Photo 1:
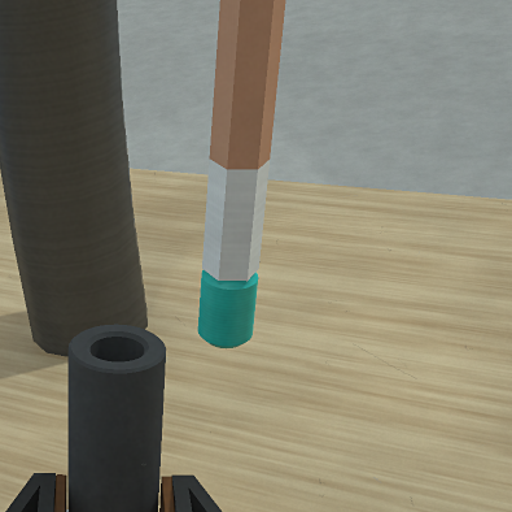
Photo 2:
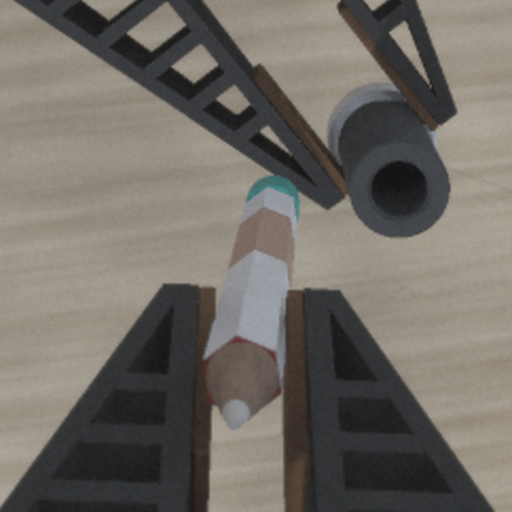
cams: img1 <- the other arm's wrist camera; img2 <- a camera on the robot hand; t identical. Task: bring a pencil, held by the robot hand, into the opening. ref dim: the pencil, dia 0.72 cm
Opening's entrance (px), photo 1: (117, 346)
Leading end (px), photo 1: (224, 337)
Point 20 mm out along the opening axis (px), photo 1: (120, 217)
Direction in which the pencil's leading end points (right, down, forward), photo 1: [0.00, 0.83, 0.55]
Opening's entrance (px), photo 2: (399, 189)
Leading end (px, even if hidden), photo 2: (273, 200)
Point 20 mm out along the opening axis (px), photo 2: (412, 224)
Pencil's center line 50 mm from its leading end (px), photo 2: (259, 278)
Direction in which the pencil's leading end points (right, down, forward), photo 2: [0.05, -0.10, 0.99]
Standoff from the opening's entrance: 7.6 mm
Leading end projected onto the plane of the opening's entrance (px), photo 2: (272, 188)
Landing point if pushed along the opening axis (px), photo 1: (220, 387)
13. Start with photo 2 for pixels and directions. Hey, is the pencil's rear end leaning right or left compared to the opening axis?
Left
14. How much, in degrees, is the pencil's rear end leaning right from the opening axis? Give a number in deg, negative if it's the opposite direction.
-2.4
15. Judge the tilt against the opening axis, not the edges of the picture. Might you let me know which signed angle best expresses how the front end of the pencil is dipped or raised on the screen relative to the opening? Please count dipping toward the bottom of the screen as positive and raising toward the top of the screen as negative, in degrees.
+3.6°
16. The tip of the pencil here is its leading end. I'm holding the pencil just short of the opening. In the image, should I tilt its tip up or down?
Up
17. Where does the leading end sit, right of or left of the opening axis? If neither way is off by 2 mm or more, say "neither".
Left
